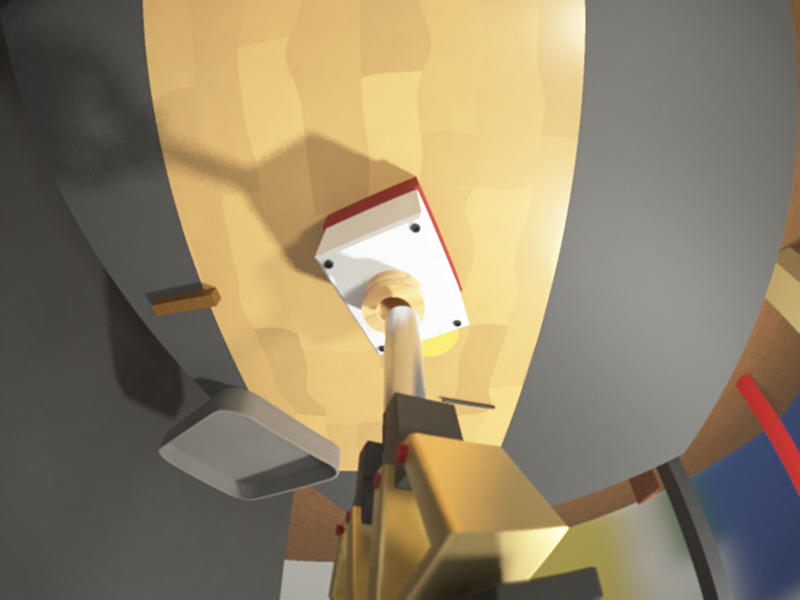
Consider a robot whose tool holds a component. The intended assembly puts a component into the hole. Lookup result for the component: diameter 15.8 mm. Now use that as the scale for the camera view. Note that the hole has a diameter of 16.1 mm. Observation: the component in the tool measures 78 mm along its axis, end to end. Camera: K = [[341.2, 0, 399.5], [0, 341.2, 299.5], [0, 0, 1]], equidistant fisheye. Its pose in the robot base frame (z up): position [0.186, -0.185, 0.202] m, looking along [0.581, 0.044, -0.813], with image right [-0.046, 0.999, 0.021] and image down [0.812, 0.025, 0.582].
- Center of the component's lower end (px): (401, 319)
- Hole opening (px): (393, 311)
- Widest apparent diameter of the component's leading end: 34 px
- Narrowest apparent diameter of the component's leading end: 26 px
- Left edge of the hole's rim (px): (377, 311)
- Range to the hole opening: 16.7 cm
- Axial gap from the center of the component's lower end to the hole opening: 10 mm
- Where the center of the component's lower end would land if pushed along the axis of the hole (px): (401, 306)
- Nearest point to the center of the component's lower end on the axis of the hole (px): (393, 324)
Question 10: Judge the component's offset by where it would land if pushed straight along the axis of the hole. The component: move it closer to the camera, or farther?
Farther
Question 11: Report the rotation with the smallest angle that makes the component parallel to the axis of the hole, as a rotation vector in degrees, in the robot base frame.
[0, 0, 0]
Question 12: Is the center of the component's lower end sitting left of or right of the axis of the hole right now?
Right
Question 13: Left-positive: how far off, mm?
-4 mm
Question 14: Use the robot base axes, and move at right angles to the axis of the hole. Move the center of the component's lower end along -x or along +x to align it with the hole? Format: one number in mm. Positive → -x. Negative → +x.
-3
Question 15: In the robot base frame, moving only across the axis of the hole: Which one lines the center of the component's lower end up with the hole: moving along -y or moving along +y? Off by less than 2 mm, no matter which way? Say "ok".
-y
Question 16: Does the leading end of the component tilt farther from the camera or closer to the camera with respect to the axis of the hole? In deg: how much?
0°
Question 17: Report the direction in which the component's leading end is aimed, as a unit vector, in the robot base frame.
[0.00, 0.00, -1.00]
